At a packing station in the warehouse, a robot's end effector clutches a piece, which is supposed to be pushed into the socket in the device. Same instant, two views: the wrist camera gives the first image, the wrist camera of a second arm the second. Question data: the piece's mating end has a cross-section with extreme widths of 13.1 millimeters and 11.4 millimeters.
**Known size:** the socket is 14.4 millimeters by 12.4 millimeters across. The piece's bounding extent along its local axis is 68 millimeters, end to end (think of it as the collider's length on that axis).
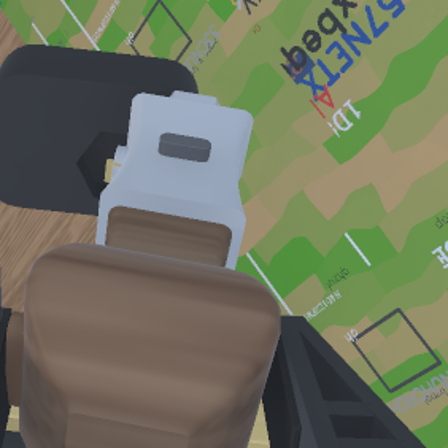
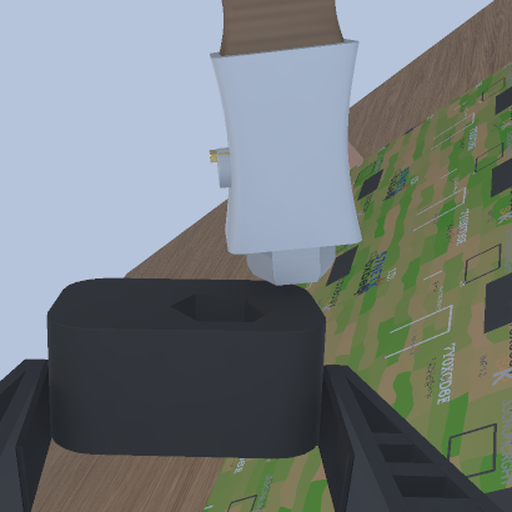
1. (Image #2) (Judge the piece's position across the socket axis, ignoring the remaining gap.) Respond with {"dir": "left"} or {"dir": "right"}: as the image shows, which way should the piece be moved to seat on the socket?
{"dir": "left"}
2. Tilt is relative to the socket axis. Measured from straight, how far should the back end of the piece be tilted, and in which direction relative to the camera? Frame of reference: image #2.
8.2°, away from the camera
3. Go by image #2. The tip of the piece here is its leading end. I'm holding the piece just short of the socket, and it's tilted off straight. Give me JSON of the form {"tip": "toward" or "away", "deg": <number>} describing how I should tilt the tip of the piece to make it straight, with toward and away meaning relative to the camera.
{"tip": "toward", "deg": 8.2}
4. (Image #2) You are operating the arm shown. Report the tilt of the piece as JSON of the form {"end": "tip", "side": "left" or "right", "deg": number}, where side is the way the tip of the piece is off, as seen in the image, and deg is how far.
{"end": "tip", "side": "right", "deg": 5.8}
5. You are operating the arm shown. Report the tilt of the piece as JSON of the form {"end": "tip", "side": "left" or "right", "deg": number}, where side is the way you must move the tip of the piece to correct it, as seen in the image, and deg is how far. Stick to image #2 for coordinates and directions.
{"end": "tip", "side": "left", "deg": 5.8}
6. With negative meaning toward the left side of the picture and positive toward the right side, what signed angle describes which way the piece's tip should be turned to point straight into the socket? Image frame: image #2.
-5.8°
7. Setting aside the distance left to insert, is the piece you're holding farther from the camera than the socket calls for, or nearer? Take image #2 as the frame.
Farther
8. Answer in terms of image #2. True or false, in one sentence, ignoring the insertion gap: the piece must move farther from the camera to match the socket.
False, it must not move farther from the camera.
